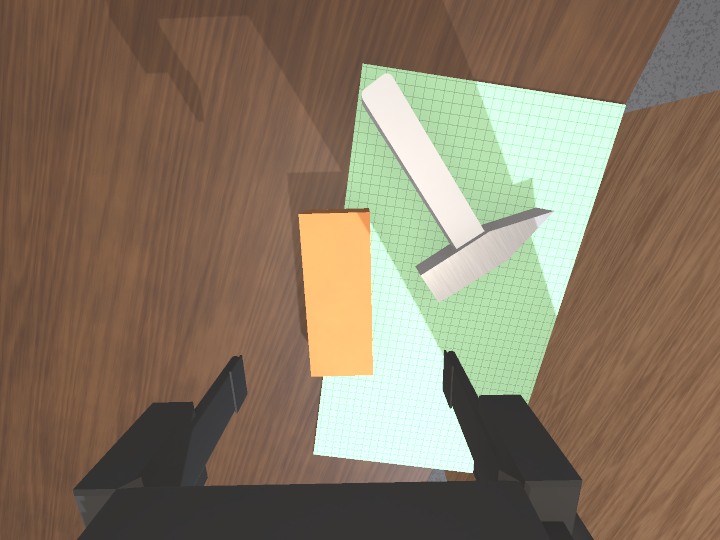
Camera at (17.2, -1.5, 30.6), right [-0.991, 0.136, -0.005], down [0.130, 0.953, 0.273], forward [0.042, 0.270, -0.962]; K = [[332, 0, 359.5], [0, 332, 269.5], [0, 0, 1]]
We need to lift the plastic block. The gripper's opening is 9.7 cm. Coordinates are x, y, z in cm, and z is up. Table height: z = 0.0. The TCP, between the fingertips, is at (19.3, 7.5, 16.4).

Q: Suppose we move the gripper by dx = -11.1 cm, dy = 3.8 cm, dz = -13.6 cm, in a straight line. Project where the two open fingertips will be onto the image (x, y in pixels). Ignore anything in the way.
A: (425, 310) and (533, 307)

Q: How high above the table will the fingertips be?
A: 2.8 cm

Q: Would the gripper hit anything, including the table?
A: No.
